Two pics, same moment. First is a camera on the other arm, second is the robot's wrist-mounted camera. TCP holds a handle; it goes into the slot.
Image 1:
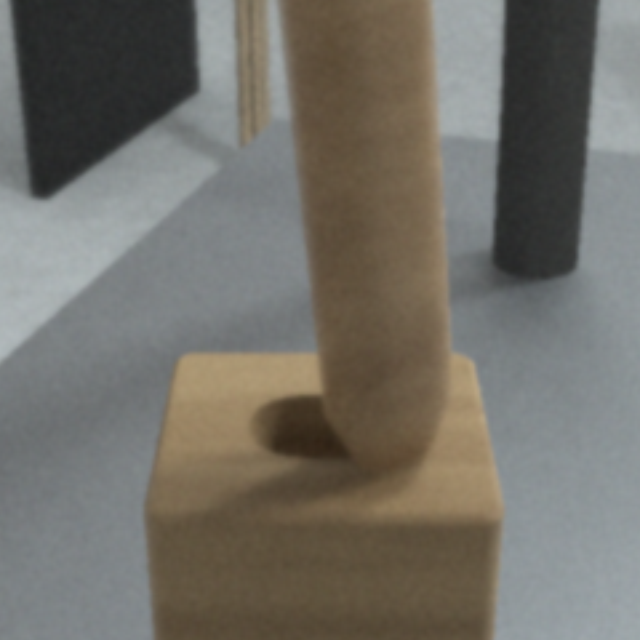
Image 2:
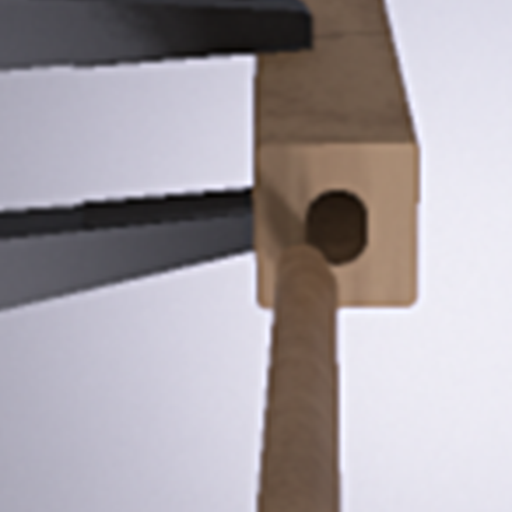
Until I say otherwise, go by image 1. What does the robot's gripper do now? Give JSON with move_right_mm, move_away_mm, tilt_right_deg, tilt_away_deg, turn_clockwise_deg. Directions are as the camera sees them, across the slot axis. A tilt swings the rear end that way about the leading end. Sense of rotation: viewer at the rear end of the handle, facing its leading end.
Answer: {"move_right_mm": -4.5, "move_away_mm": 3.3, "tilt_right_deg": 5, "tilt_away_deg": 2, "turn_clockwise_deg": 30}
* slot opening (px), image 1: (323, 425)
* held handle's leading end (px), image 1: (393, 451)
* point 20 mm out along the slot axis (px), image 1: (323, 141)
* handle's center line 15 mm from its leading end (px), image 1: (375, 242)
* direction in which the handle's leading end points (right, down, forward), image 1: [0.09, 0.88, 0.46]
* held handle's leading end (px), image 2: (307, 264)
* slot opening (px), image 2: (337, 227)
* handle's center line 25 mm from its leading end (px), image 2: (304, 357)
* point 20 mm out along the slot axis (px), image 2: (345, 313)
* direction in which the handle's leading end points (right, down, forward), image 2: [0.05, -0.26, 0.96]
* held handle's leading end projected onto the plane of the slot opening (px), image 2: (307, 262)
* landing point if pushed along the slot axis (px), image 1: (392, 456)
